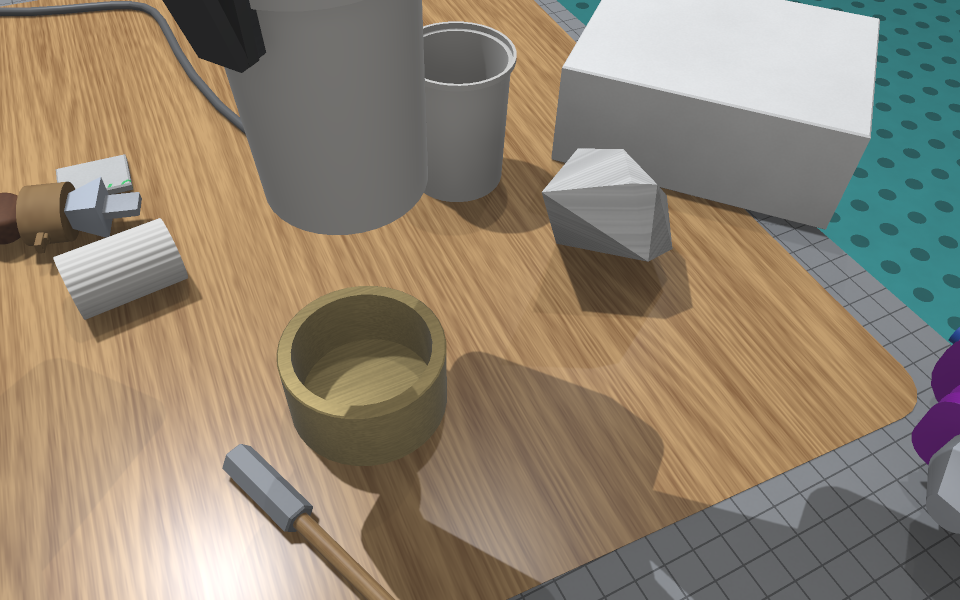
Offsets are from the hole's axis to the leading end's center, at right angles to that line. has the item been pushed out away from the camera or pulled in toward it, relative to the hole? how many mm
pulled in toward the camera, 1.4 mm
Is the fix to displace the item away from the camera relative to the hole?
Yes
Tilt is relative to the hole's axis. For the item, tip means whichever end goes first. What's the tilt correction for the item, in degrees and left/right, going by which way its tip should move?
1.7° left
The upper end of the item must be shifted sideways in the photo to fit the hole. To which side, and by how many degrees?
Right, 1.7°
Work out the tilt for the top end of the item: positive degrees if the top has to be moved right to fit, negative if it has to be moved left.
+1.7°
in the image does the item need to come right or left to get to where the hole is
left
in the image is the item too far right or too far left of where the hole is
too far right
